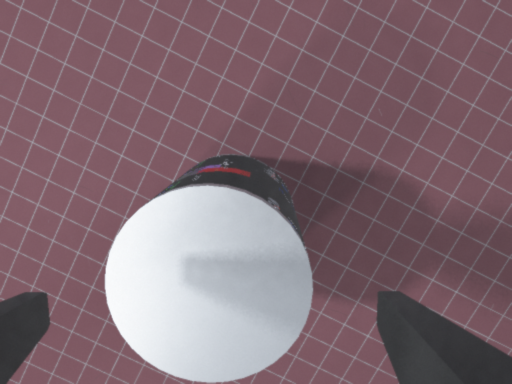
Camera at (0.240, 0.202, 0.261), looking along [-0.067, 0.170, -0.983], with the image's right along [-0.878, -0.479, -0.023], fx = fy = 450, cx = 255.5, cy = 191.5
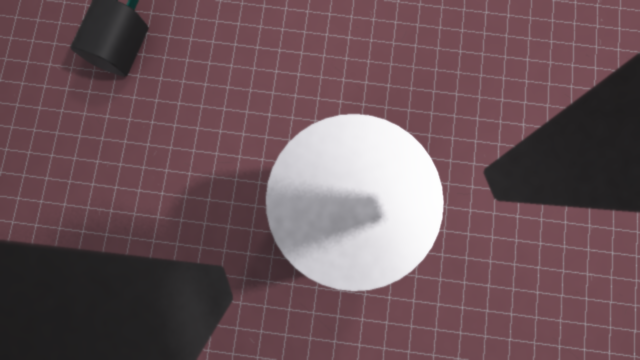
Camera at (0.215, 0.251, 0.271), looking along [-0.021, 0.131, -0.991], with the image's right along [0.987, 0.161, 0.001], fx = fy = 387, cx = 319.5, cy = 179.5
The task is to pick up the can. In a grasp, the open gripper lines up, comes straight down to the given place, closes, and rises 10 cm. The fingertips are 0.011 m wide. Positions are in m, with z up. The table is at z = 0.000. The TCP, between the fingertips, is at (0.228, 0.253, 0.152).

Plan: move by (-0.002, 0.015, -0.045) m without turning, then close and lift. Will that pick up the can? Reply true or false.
true
